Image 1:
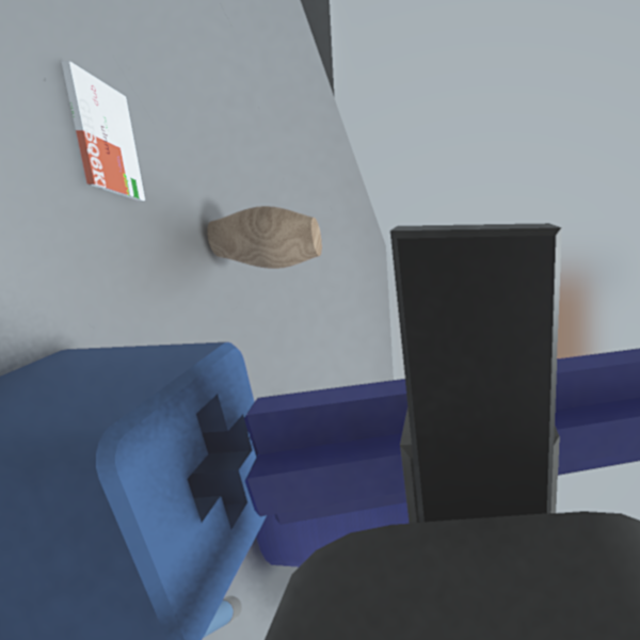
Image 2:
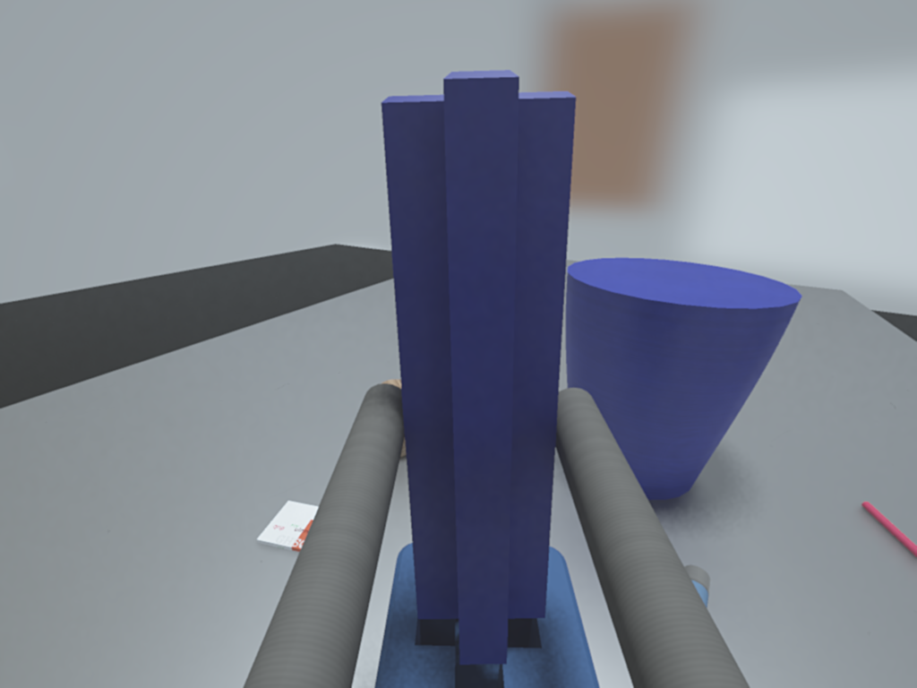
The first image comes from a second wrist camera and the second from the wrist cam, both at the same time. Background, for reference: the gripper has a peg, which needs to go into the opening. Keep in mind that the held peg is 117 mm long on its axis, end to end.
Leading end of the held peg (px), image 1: (264, 462)
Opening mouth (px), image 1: (224, 462)
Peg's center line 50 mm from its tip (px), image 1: (457, 433)
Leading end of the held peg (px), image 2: (480, 602)
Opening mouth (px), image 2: (477, 623)
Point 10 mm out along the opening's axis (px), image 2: (479, 598)
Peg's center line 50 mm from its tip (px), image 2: (479, 435)
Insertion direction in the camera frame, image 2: [-0.02, 0.92, 0.39]
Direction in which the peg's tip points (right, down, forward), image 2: [0.02, 0.95, 0.30]
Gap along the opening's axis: 10 mm
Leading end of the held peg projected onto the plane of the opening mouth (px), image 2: (478, 626)
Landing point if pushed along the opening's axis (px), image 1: (223, 465)

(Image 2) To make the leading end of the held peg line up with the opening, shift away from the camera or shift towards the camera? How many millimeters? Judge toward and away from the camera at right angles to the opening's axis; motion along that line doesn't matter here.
Away, 1 mm

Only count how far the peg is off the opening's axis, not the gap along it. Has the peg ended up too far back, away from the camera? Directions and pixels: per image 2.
No

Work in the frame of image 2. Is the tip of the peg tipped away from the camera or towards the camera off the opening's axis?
Towards

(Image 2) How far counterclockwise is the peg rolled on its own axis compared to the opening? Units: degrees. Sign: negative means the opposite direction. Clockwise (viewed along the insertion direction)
0.1

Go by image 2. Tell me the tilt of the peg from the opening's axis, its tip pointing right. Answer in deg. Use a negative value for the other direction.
3.0

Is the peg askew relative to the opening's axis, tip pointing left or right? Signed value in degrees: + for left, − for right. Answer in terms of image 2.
-3.0

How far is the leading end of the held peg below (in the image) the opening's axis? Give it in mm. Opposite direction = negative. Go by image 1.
1

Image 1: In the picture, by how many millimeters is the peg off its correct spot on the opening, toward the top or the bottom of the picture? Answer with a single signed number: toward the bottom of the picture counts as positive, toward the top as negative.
+1 mm

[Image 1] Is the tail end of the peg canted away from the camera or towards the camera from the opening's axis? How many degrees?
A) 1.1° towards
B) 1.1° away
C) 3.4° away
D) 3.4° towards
C

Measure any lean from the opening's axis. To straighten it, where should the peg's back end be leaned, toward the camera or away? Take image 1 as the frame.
It should be leaned toward the camera.
